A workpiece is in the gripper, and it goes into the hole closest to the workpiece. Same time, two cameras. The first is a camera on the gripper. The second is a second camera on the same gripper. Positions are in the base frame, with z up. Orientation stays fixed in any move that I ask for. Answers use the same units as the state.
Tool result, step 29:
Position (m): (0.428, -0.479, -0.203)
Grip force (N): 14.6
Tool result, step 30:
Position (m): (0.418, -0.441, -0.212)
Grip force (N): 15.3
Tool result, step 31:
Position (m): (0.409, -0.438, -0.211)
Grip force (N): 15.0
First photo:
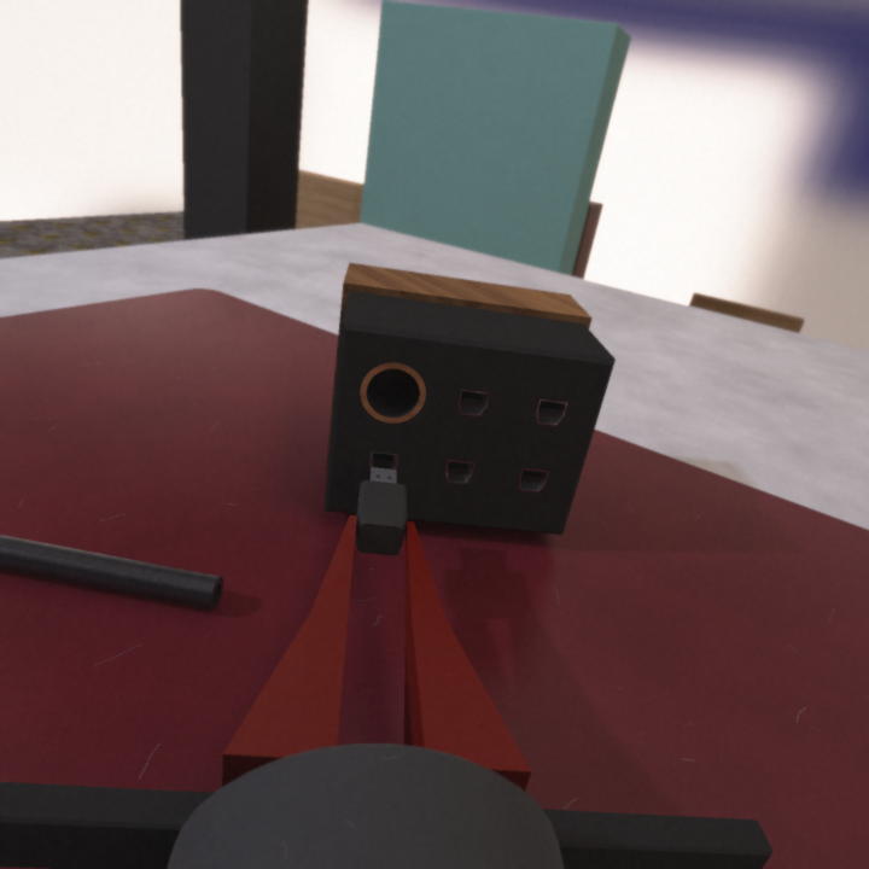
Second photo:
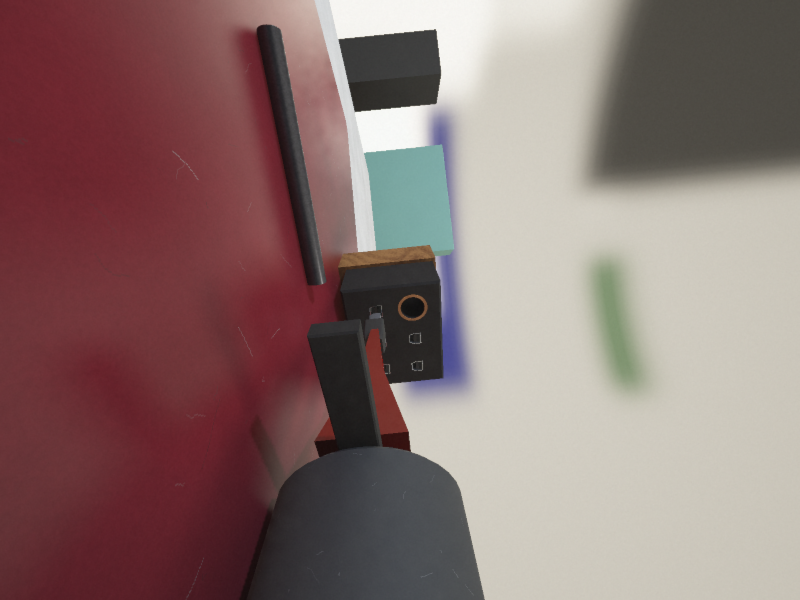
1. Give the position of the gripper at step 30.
(0.418, -0.441, -0.212)
